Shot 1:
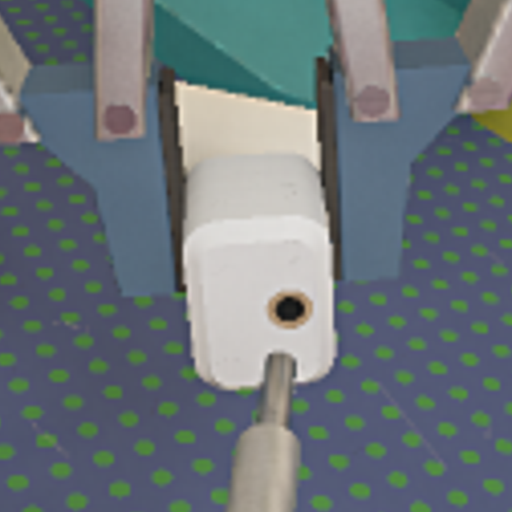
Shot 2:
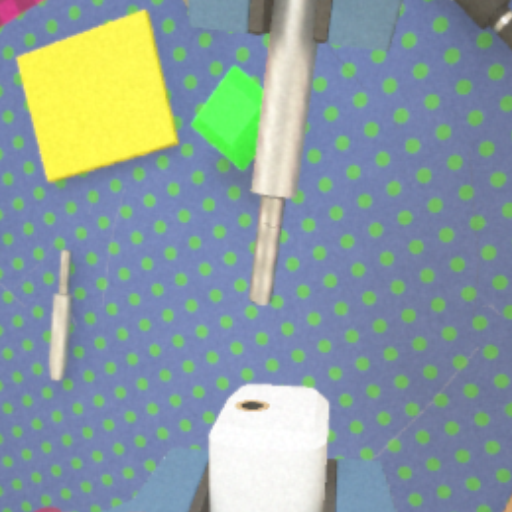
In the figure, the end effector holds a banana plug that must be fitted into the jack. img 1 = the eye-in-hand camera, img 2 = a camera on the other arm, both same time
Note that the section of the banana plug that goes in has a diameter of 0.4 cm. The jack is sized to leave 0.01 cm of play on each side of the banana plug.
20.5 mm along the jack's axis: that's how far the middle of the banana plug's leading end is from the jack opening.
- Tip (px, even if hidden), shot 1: [280, 362]
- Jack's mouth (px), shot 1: [289, 309]
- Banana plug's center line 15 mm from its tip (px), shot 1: [270, 434]
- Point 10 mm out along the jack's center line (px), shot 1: [293, 352]
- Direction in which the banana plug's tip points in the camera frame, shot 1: [0.08, -0.49, 0.87]
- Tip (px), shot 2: [259, 302]
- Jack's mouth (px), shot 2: [252, 405]
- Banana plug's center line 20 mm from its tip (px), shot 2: [275, 180]
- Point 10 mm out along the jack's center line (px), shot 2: [253, 353]
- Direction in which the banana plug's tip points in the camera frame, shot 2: [-0.13, 0.94, 0.31]
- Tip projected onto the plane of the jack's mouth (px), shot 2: [257, 418]
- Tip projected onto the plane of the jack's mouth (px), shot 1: [273, 271]

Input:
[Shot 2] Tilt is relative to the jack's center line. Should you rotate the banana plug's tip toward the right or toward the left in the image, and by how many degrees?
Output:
Toward the right, 6°

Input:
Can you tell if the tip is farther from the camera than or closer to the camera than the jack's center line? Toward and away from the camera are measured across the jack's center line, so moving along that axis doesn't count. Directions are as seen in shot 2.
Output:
Closer

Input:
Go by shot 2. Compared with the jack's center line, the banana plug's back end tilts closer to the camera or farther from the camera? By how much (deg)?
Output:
5 degrees closer

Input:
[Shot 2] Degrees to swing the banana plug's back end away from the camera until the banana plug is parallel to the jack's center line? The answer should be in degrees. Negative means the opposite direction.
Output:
5

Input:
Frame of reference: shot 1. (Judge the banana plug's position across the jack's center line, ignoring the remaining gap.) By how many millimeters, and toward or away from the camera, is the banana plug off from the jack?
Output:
6 mm toward the camera.

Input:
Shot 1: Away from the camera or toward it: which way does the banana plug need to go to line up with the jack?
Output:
away

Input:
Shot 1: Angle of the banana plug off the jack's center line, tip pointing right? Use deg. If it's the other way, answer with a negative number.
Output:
7
